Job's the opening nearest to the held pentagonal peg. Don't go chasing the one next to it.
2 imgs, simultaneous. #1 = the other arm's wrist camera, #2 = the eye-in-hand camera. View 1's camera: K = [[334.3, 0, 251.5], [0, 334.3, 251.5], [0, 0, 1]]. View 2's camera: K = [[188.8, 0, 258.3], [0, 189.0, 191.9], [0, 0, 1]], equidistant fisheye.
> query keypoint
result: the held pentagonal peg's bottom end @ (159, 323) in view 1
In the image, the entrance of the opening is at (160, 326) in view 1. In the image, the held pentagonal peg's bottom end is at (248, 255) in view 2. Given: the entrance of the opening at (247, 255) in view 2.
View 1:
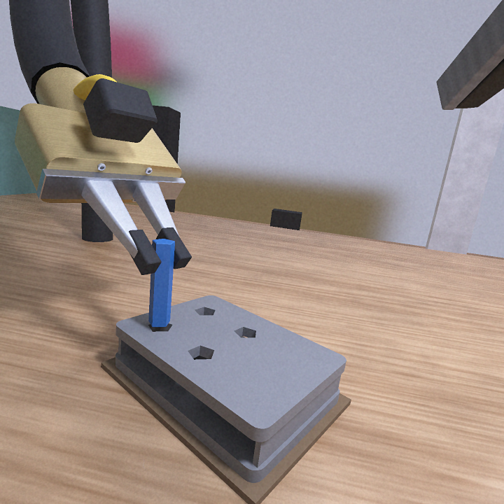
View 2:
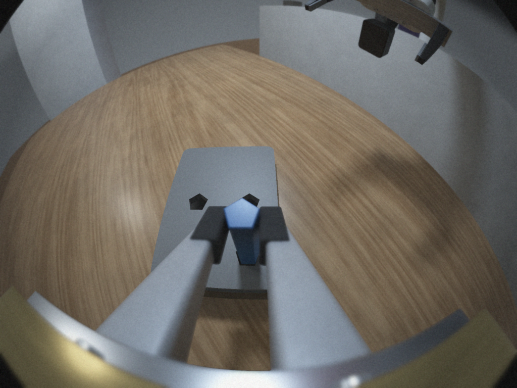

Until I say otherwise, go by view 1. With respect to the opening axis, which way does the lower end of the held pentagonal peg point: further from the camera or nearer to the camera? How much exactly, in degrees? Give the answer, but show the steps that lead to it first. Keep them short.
If it were straight, the held pentagonal peg would be seen about 63° from end-on
It's seen about 63° from end-on
Its back end leans 63 - 63 = 0°
Answer: 0°

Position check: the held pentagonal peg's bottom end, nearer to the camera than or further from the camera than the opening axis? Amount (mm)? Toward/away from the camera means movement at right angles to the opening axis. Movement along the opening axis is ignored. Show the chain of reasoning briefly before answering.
View 1: lower end at (159, 323), opening at (160, 326)
View 2: lower end at (248, 255), opening at (247, 255)
Let g be the gap along the axis, d the offset away from view 1's camera, and s the offset to the right in view 1
s ≈ -0.8 mm
In view 1 it looks 2.2 mm out along the axis: 0.89 g + 0.46 d = 2.2
In view 2 it looks 0.2 mm out along the axis: 0.28 g - 0.64 d + 0.72 s = 0.2
Solving: g = 2.5 mm, d = -0.1 mm
Answer: nearer, 0.1 mm
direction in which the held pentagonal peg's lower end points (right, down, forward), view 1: [-0.12, 0.96, 0.24]
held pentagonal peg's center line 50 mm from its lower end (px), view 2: (242, 220)
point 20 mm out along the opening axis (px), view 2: (245, 245)
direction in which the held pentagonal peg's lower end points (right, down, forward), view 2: [0.00, 0.57, 0.82]
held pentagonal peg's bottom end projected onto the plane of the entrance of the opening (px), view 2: (248, 256)
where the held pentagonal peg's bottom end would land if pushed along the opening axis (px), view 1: (159, 326)

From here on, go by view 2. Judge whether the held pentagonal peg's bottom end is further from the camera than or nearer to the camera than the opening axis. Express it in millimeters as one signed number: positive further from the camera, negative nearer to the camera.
-0.6
